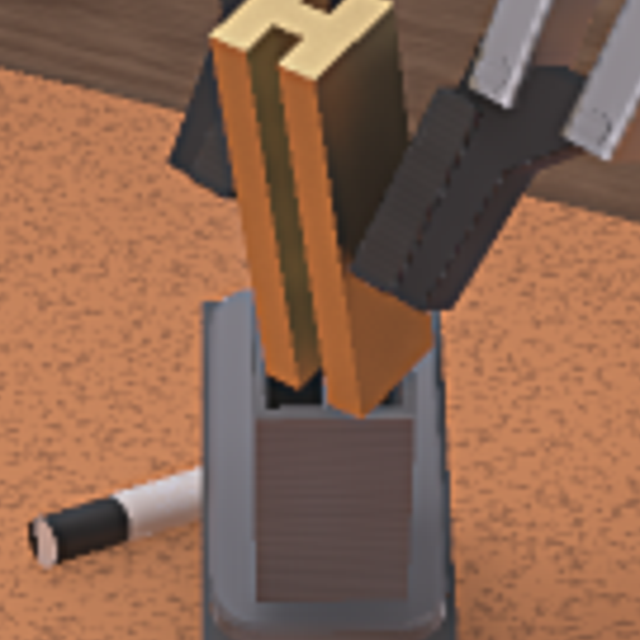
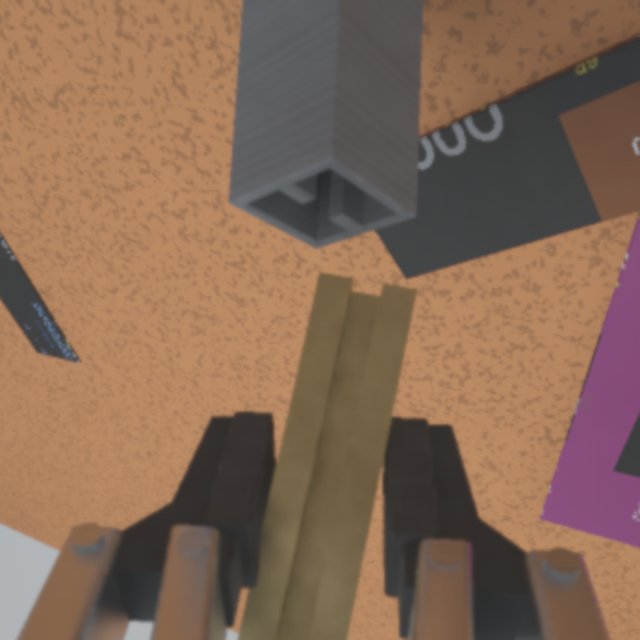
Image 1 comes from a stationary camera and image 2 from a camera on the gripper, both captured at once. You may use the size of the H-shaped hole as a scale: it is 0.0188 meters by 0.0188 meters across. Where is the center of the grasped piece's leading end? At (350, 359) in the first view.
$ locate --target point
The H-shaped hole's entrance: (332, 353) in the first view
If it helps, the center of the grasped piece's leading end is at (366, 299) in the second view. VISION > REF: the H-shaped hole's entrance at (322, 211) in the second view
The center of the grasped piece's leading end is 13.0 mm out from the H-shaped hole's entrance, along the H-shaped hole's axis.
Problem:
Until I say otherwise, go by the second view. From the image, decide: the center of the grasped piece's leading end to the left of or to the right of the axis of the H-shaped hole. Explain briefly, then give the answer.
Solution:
Leading end at (366, 299), H-shaped hole at (322, 211)
Gap along the axis ≈ 13.0 mm
Pushed straight in, it lands at (369, 230)
Its miss has a component of 47.8 px to the right
Scale that way ≈ 5.62 px/mm
Offset = 47.8 / 5.62 = 8.5 mm
=> right
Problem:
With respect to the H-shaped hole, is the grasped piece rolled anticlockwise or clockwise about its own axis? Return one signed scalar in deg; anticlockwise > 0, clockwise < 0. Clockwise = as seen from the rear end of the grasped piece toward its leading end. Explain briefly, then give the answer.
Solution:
Across its leading end, its midline runs from (321, 291) to (412, 307)
Matched to the H-shaped hole, that would run from (331, 303) to (405, 294)
So it's rolled about 38° clockwise
=> -38
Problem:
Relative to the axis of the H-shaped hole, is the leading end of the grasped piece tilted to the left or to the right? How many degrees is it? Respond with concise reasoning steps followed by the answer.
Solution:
Leading end at (366, 299)
50 mm back along its center line: (308, 574)
If it were straight, that would be at (354, 580)
The difference has a component of 46.4 px to the left
At about 5.86 px/mm, that's 46.4 / 5.86 = 7.9 mm
Its rear end leans asin(7.9 / 50) = 9° that way, so its leading end points to the right
=> 9° right
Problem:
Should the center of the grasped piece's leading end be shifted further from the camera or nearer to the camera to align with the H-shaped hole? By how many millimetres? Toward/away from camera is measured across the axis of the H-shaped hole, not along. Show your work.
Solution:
The second view: leading end at (366, 299), H-shaped hole at (322, 211)
The first view: leading end at (350, 359), H-shaped hole at (332, 353)
Let g be the gap along the axis, d the offset away from the second view's camera, and s the offset to the right in the second view
s ≈ 8.5 mm
In the second view it looks 14.6 mm out along the axis: 0.89 g + 0.45 d - 0.02 s = 14.6
In the first view it looks -0.8 mm out along the axis: 0.6 g - 0.64 d - 0.49 s = -0.8
Solving: g = 13.1 mm, d = 7.0 mm
=> 7.0 mm nearer
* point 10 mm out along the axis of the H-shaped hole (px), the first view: (332, 311)
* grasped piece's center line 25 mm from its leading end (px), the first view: (332, 234)
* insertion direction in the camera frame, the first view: [0.08, 0.61, 0.79]
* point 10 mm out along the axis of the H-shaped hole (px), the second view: (319, 266)
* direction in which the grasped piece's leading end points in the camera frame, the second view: [0.21, -0.97, 0.14]
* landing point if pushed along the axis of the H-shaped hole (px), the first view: (349, 413)
